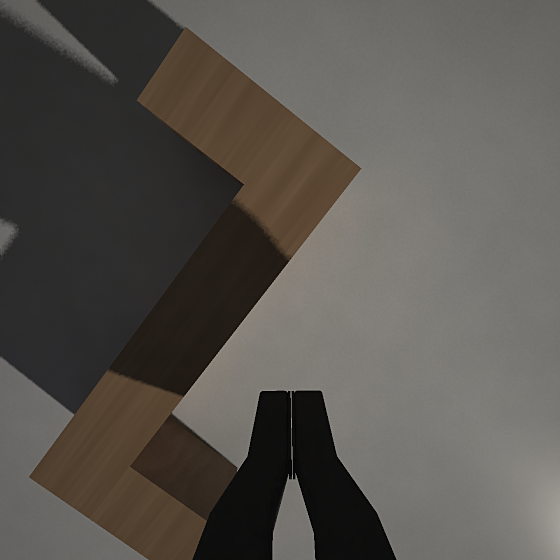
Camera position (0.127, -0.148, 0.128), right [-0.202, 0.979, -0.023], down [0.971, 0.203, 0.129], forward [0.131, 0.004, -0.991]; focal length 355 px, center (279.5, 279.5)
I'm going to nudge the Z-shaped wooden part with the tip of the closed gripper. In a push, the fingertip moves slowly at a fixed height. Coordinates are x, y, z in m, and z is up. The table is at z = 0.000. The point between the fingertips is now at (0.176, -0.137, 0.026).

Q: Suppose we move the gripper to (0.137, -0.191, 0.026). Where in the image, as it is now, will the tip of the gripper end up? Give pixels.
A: (133, 238)

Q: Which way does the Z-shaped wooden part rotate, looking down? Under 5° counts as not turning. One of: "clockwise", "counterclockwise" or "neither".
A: counterclockwise

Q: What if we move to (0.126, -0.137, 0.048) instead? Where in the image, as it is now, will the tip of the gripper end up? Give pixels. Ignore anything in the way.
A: (338, 241)
